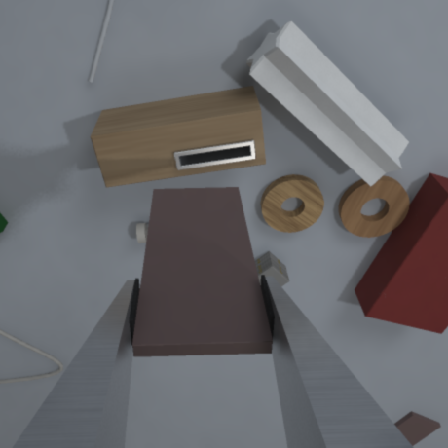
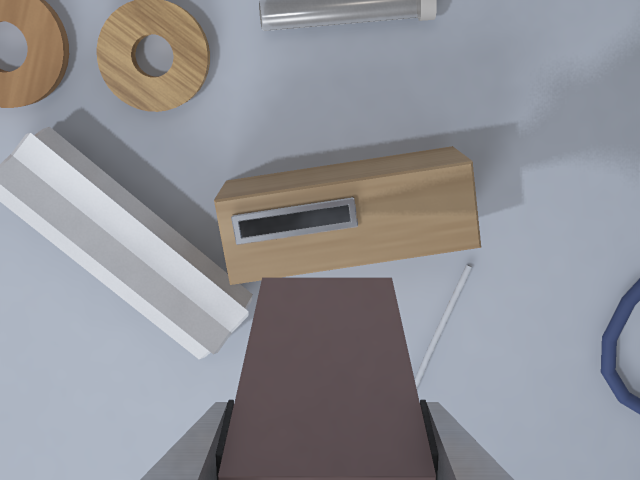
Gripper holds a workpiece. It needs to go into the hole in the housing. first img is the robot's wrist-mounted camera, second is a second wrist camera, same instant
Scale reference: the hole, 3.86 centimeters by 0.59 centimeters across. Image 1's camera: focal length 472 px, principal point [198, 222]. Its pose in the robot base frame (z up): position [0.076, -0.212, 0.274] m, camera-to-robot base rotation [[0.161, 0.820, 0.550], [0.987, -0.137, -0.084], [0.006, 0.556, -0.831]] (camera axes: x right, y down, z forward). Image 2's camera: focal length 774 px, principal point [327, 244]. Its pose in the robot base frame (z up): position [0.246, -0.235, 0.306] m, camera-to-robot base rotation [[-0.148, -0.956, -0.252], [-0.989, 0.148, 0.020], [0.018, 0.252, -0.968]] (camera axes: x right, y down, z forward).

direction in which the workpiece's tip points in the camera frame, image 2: [0.00, -0.32, 0.95]
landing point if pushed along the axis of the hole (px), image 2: [324, 241]
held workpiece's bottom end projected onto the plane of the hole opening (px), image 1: [195, 144]
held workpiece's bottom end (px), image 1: [196, 192]
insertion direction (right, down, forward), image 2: [-0.02, -0.25, 0.97]
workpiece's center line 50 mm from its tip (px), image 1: [198, 255]

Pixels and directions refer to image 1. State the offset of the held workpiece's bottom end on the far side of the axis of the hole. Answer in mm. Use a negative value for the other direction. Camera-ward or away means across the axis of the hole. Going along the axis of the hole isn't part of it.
-7

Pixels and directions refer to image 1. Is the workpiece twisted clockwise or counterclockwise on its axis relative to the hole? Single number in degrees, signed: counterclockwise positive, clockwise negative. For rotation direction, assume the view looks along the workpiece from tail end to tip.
-8

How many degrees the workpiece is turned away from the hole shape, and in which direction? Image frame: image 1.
8° clockwise
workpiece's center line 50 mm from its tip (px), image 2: [327, 366]
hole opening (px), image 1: [215, 156]
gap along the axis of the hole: 51 mm
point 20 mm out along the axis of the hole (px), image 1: [216, 173]
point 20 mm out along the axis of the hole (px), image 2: [293, 235]

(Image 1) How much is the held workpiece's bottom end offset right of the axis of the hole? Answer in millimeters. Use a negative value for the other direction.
-10

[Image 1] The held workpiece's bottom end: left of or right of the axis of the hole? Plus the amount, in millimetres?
left, 10 mm
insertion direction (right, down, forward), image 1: [-0.01, -0.56, 0.83]
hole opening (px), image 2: [294, 221]

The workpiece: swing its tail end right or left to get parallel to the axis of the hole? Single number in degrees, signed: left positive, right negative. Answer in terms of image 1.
1

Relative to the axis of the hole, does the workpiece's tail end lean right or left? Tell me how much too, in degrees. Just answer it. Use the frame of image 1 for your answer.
right, 1°

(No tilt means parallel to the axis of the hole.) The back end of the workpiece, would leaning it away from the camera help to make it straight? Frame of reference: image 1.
Yes

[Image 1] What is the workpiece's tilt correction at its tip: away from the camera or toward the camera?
The tip needs 4° toward the camera.
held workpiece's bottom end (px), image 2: [327, 284]
